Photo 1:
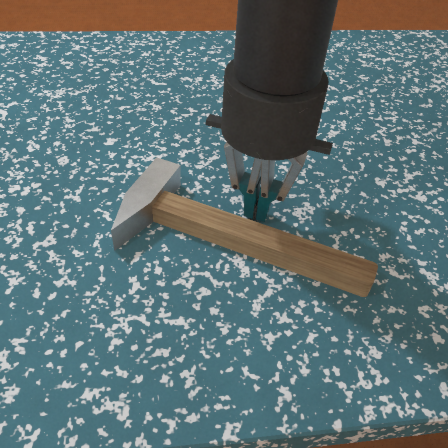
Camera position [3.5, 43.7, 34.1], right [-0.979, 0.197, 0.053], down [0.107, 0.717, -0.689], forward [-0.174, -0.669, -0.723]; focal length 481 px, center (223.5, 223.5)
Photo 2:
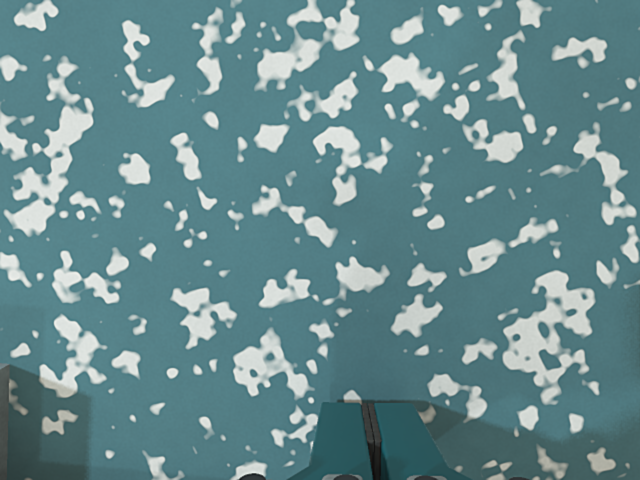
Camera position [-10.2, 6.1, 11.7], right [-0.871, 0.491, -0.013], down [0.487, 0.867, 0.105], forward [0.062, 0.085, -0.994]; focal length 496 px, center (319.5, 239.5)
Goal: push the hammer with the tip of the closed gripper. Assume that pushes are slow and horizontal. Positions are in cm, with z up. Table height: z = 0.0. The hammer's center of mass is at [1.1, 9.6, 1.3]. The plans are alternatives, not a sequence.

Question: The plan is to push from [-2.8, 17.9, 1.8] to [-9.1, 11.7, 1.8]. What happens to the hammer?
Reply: It slides, and turns counterclockwise by about 35° (seen from above).

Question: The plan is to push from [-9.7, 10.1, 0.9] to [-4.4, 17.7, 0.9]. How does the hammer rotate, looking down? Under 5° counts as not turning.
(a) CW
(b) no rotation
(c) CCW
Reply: a

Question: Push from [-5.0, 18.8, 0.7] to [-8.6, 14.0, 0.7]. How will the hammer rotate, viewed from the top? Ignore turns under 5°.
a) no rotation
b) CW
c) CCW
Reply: c

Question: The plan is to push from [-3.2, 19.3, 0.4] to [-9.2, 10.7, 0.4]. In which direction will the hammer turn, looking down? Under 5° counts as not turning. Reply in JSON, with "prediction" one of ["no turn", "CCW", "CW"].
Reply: {"prediction": "CCW"}

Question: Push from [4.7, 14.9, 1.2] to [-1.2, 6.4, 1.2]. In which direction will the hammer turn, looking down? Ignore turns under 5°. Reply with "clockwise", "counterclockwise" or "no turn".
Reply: counterclockwise

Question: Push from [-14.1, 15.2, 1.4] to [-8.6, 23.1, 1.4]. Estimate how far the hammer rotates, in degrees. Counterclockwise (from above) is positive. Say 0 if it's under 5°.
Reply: -26

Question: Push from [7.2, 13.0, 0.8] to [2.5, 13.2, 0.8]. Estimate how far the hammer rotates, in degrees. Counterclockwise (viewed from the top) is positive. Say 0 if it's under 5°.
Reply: 37

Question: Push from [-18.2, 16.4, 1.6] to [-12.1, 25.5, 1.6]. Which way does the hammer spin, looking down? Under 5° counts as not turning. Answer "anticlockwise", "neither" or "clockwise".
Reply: clockwise

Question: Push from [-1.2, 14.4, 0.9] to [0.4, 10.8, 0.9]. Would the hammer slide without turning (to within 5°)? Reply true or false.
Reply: false
